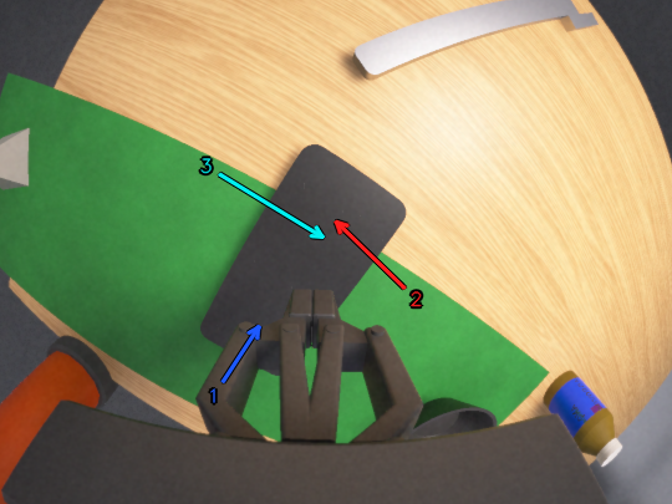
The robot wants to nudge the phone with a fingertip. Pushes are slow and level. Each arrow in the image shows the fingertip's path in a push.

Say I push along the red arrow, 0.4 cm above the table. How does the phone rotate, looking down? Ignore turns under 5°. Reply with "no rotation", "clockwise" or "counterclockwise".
counterclockwise
